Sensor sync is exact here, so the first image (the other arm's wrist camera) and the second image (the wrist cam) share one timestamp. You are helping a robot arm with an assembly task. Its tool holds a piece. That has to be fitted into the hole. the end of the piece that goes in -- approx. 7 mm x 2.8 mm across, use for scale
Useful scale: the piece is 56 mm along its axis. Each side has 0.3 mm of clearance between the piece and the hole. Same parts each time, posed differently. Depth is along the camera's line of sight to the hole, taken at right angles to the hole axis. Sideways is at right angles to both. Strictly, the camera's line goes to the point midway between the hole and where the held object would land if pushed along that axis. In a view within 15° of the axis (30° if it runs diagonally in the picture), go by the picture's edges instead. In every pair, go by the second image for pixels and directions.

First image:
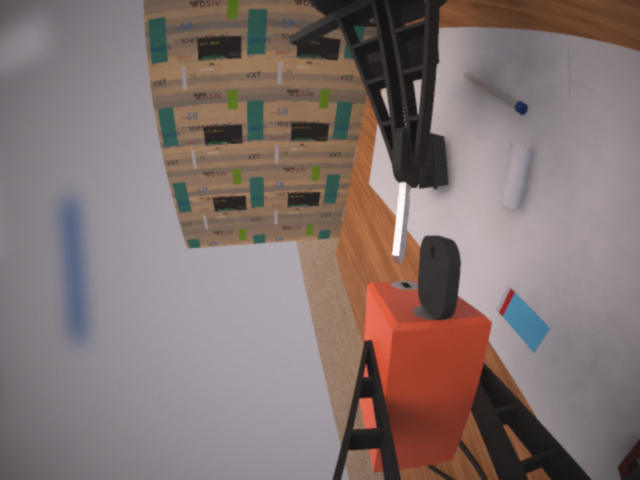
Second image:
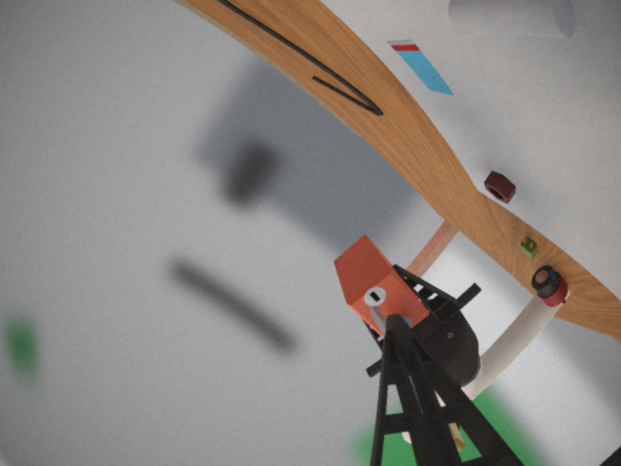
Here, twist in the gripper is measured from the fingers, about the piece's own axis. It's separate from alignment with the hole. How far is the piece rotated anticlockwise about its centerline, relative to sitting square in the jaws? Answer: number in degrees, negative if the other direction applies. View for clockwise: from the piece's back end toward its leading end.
5
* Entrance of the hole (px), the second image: [375, 296]

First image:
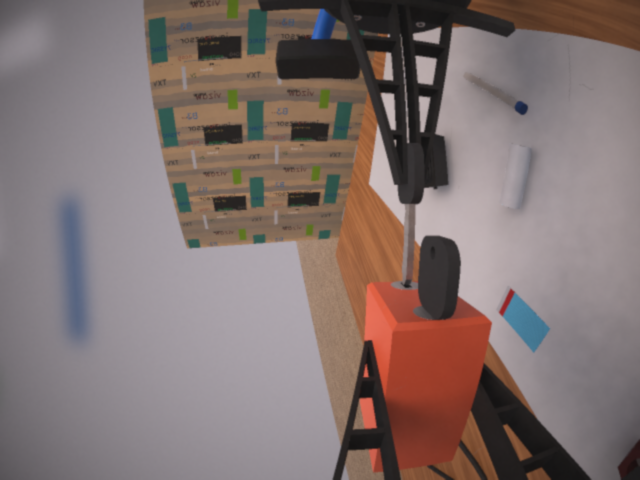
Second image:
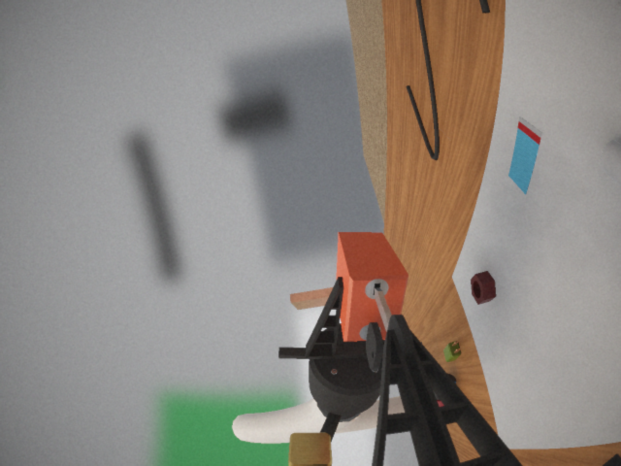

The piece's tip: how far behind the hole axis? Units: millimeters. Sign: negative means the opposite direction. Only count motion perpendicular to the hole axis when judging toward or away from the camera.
0.0

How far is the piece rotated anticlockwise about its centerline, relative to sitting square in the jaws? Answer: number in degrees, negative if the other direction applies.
0
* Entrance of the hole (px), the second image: [376, 289]

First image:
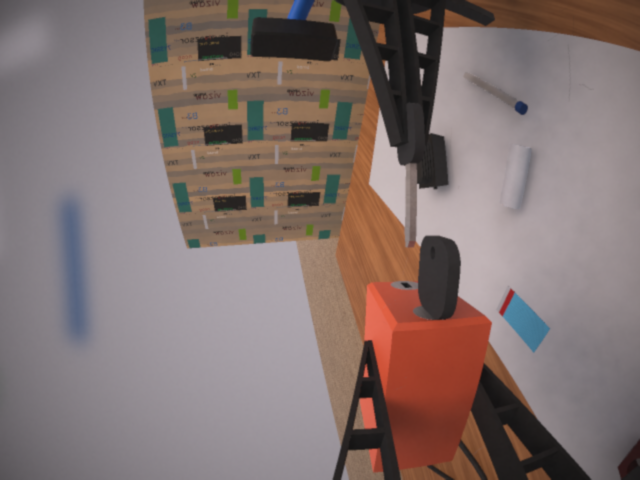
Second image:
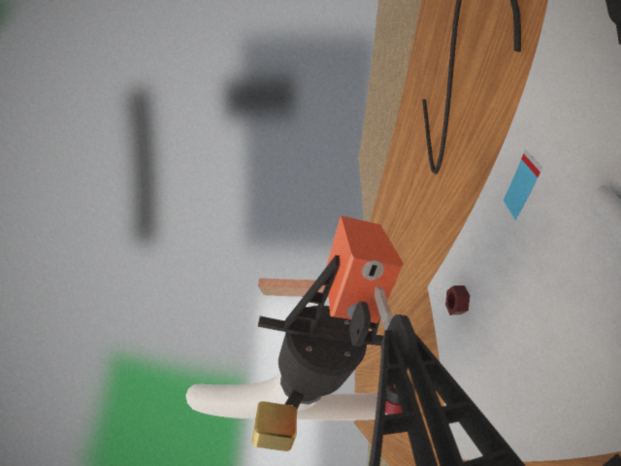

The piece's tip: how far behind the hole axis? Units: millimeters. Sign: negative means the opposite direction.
1.2

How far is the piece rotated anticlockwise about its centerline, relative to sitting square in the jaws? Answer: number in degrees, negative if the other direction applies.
-11
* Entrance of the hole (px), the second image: [372, 270]

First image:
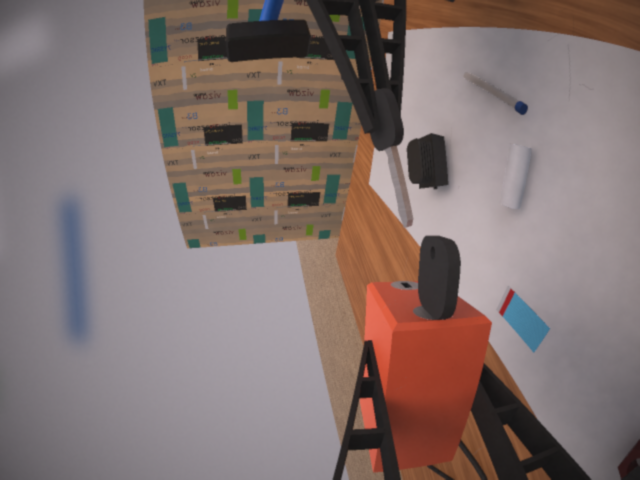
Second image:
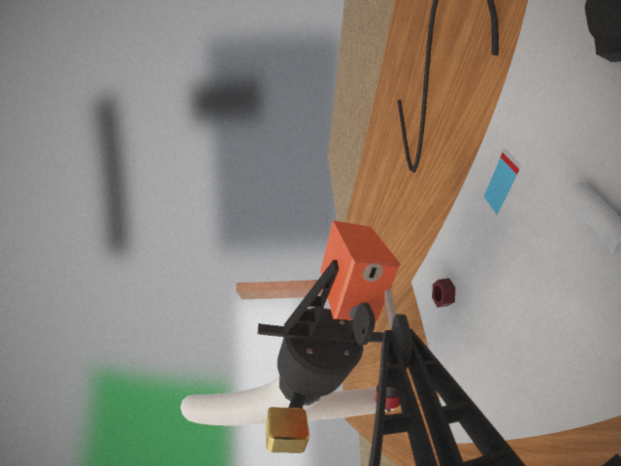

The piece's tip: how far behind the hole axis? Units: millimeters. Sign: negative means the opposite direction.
-1.6

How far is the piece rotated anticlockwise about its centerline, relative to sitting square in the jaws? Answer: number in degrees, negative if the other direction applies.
0
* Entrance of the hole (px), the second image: [372, 272]
